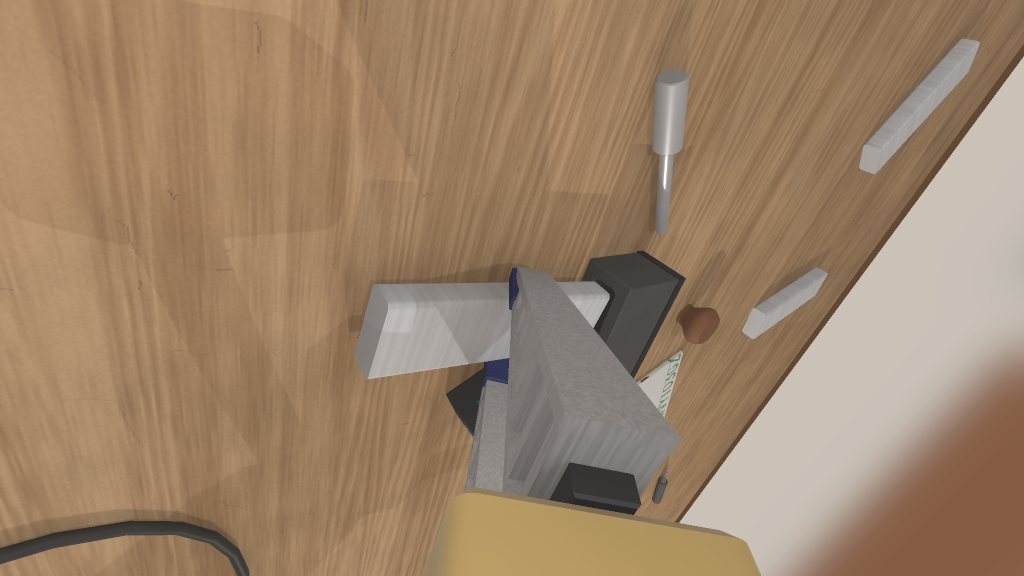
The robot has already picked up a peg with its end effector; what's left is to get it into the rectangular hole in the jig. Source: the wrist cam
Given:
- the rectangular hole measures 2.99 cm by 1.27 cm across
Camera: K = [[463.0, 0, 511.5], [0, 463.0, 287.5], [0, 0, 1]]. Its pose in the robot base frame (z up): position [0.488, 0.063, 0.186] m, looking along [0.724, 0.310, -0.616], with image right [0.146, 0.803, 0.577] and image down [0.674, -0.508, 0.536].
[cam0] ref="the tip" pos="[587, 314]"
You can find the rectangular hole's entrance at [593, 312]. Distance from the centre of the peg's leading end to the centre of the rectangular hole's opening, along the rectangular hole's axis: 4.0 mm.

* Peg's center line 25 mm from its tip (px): [545, 318]
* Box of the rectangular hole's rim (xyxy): [572, 276, 615, 347]
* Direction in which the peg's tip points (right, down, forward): [0.76, -0.02, 0.65]
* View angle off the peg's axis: 40.7°
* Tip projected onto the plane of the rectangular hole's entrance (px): [593, 313]

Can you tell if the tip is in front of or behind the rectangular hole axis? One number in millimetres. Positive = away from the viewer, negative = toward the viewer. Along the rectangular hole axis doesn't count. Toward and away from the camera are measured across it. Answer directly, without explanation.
0.1

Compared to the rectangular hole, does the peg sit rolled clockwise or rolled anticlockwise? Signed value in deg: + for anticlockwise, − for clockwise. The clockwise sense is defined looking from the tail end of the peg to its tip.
-2.0

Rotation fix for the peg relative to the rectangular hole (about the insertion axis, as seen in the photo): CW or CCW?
CCW

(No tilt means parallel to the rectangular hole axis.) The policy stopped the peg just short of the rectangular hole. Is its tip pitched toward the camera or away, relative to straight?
Its tip is pitched away from the camera.

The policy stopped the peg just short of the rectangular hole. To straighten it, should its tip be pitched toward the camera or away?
Its tip should be pitched toward the camera.

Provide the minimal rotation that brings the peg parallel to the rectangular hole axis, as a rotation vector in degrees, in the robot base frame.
[-2, 1, 6]

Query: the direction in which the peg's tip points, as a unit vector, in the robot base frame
[0.57, 0.82, 0.03]

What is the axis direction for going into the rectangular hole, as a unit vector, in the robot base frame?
[0.48, 0.88, 0.00]

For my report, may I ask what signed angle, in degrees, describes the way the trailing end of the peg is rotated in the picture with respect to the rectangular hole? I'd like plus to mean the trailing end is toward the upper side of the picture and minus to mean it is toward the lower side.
+5.7°

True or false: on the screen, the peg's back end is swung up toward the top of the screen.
True
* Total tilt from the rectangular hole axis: 6.4°
